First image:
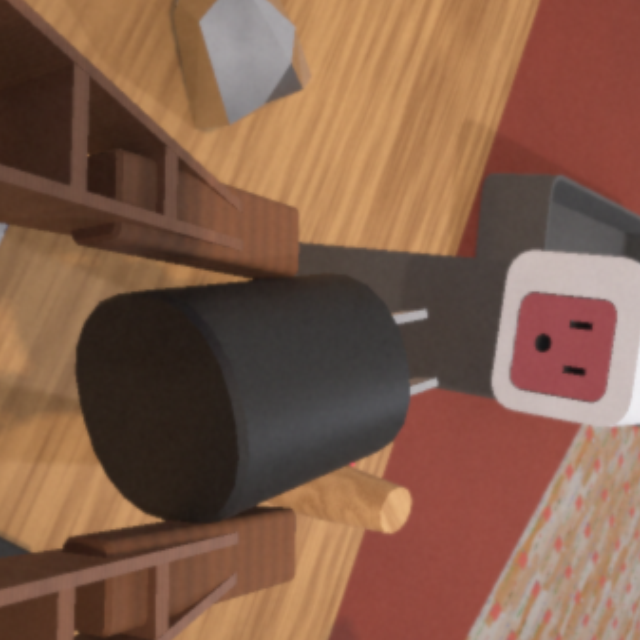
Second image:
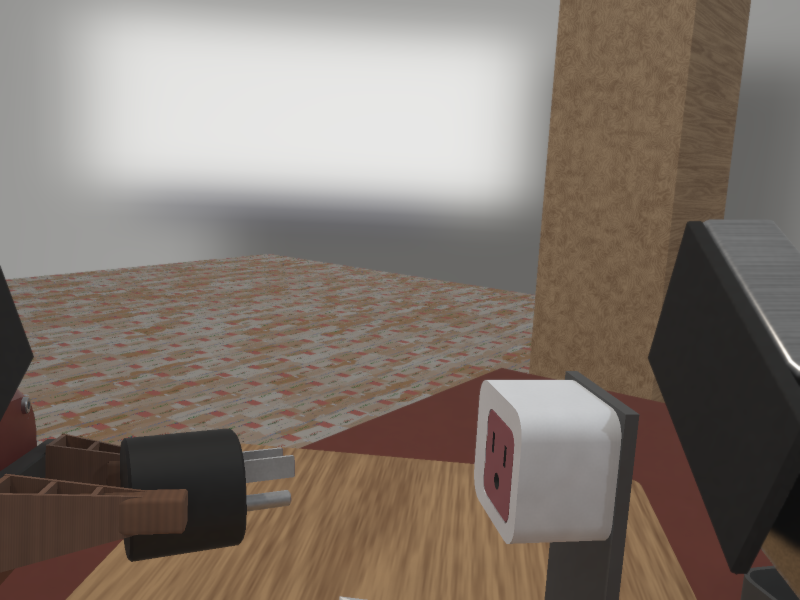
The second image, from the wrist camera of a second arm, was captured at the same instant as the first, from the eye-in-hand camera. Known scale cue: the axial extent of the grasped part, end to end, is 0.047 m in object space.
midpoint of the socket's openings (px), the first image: (561, 345)
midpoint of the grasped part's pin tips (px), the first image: (398, 349)
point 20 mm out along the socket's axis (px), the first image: (527, 339)
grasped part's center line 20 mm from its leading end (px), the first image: (317, 370)
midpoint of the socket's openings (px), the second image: (497, 464)
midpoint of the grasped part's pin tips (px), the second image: (289, 478)
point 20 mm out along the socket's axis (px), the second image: (438, 465)
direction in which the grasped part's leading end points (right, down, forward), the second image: [0.91, -0.03, 0.41]
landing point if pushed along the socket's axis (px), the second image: (503, 473)
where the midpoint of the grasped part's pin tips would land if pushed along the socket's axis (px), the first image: (555, 366)
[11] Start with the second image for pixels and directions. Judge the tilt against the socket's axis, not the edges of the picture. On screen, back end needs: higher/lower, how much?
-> Higher, 6°
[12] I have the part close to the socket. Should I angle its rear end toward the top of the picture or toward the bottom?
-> Top
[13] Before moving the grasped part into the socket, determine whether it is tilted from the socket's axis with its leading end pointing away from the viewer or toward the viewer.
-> away
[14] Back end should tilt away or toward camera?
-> away
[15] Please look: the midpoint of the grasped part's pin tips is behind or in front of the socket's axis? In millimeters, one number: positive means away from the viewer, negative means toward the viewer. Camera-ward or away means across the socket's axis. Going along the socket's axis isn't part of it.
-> -5
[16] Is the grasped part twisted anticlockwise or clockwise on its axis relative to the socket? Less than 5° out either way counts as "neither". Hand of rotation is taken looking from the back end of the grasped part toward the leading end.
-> anticlockwise
